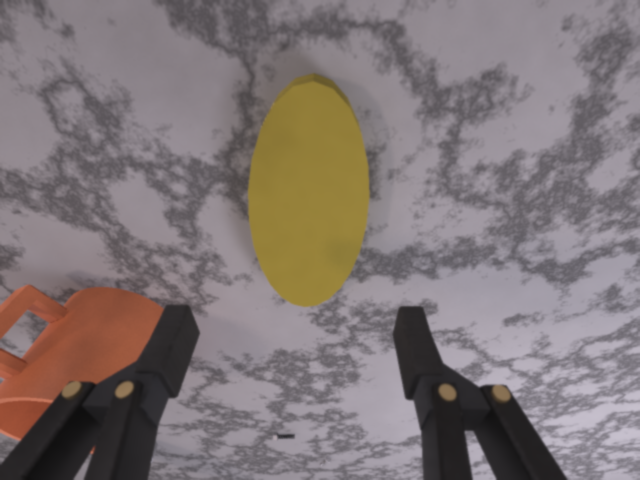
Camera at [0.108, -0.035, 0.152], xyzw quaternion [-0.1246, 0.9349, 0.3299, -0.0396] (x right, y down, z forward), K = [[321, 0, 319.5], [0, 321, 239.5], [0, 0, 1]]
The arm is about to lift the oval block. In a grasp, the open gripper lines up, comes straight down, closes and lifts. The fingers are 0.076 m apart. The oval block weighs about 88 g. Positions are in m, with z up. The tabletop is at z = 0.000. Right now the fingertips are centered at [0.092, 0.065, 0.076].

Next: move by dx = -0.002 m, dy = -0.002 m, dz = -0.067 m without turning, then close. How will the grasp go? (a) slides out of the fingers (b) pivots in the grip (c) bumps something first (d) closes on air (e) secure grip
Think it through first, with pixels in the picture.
Open fingertips: [238, 216] and [378, 216]
Their height above the table: 0.009 m
Way in: clear.
The fingers overlap it by 0.006 m from their tips.
Width at the pads: 0.061 m
Once gripped, the pads press on it head-on.
Weight: about 88 g
Center of mass: [308, 215], 0.002 m horizontally from the middle of where it's gripped
The pads can hold that.
Answer: e

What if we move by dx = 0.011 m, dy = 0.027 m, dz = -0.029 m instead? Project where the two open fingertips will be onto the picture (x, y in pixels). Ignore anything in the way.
[189, 299] and [342, 300]

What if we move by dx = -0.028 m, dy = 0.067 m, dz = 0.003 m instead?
[246, 410] and [394, 411]
